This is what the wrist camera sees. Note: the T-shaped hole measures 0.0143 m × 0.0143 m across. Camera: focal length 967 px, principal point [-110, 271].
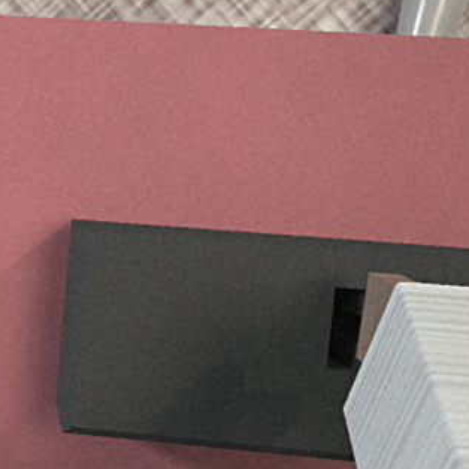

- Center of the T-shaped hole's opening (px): [374, 331]
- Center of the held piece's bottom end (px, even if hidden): [407, 317]
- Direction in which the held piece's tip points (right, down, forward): [0.15, -0.17, 0.97]
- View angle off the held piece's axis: 23°
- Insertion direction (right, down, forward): [0.13, -0.07, 0.99]
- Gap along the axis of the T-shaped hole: 1.31 cm
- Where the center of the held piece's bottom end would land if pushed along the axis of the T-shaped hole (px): [376, 309]
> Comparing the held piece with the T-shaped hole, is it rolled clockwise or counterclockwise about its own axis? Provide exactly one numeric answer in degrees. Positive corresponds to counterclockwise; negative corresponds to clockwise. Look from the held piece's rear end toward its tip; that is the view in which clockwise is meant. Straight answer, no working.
0
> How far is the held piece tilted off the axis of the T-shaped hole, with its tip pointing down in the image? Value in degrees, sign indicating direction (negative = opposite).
-6
